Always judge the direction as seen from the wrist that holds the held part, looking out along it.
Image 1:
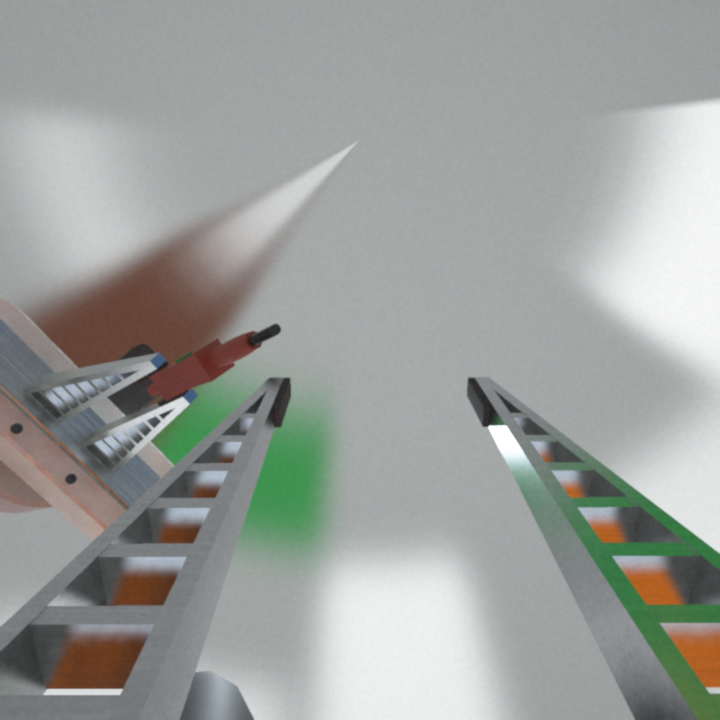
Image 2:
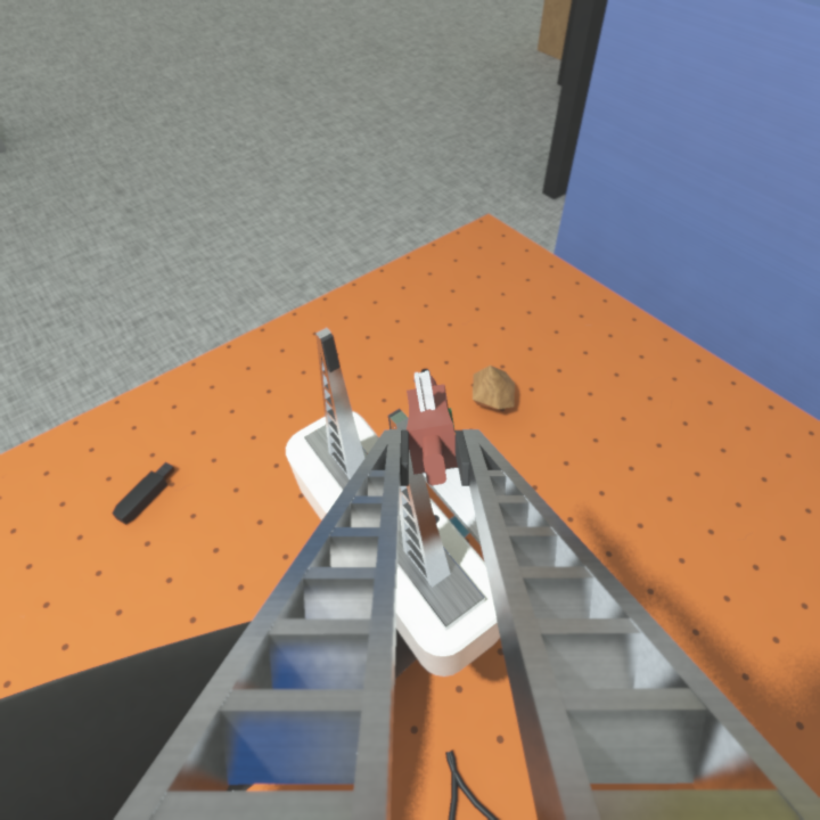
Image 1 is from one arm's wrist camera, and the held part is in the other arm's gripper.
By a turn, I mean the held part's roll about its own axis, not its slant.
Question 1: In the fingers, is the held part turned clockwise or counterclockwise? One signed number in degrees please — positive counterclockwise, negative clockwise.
10
